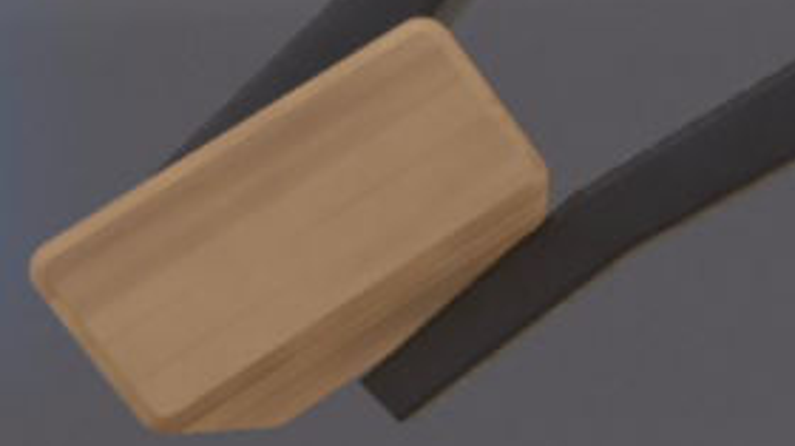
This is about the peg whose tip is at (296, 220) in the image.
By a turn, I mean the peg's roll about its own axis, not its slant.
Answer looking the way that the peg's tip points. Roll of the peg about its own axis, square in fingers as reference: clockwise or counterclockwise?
counterclockwise
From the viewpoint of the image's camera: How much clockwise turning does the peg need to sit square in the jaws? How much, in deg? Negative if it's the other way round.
-8
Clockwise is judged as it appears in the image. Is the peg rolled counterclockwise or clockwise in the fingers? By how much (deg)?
8° clockwise
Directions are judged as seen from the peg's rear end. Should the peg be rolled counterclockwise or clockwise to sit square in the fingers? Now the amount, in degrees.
8° clockwise
